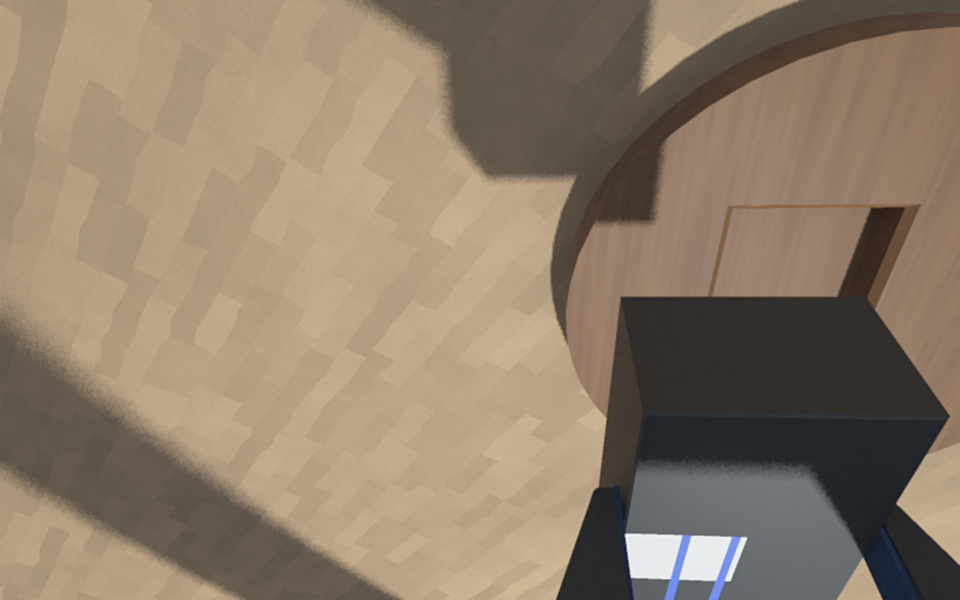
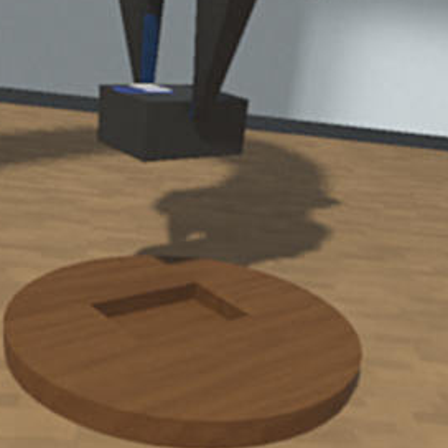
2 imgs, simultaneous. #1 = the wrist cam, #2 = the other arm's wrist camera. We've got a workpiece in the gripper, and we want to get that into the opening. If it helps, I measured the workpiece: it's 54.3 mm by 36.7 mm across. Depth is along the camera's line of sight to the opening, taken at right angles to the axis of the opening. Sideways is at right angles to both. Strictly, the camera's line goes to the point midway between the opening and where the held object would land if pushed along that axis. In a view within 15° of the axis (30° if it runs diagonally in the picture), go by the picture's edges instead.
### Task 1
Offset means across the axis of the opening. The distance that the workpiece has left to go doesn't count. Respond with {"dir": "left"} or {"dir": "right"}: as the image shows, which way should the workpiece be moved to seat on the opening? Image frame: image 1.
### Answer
{"dir": "right"}
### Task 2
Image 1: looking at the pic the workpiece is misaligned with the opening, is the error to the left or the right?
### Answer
to the left
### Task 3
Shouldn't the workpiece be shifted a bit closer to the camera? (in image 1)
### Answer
No
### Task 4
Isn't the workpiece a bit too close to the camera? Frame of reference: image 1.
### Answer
Yes
